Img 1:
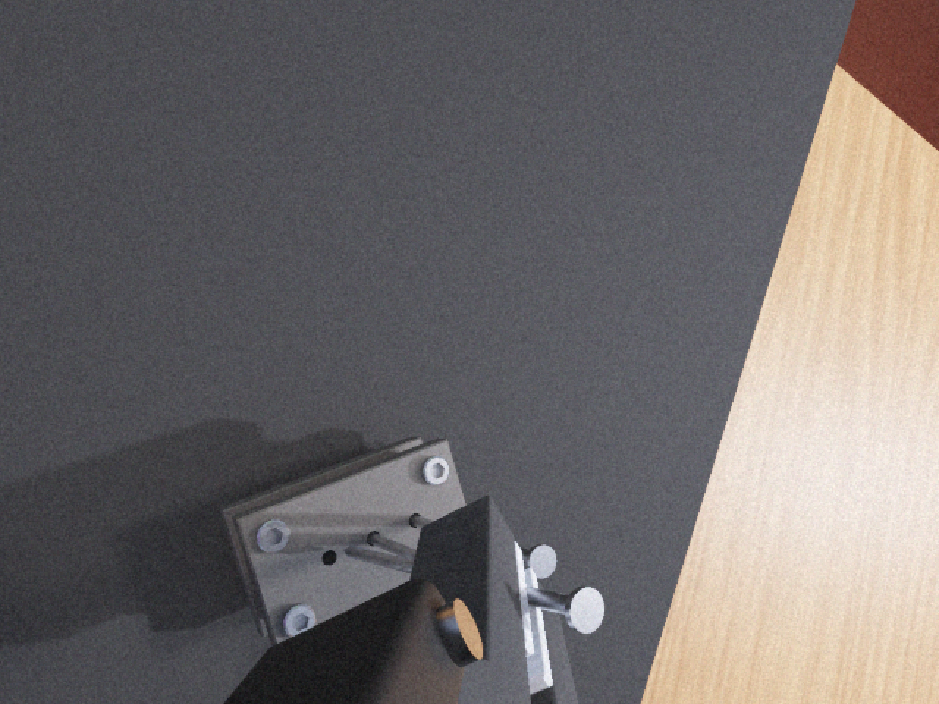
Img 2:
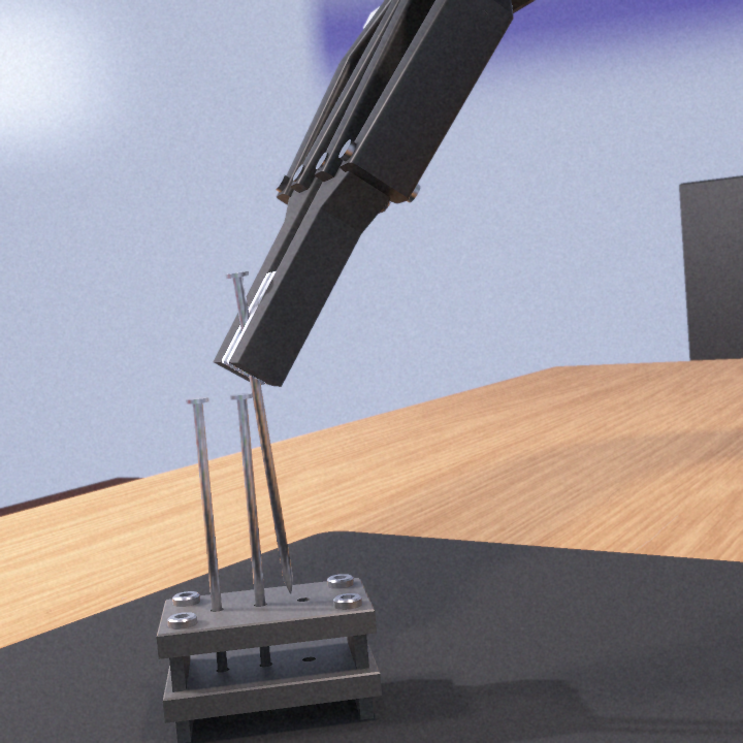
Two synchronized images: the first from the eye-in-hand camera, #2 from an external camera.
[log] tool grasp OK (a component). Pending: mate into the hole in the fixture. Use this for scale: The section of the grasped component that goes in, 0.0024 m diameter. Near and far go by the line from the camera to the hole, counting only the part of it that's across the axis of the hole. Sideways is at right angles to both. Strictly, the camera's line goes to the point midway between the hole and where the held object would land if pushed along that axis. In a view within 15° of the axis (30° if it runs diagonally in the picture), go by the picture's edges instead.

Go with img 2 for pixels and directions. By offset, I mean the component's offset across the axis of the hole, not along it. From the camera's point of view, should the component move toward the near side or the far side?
Toward the far side.
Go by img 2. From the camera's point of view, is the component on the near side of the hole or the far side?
The near side.
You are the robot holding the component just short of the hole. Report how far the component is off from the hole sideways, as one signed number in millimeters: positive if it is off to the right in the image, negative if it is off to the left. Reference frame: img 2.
-2.9 mm
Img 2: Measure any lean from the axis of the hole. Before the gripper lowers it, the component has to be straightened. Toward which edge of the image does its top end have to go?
Right
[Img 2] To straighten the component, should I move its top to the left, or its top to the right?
Top to the right
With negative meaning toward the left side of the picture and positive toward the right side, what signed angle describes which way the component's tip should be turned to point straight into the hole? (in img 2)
-4°
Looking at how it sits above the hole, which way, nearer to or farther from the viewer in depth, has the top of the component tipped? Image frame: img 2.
Toward the viewer
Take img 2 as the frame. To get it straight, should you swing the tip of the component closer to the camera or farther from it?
closer
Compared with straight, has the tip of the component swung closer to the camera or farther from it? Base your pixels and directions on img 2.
farther
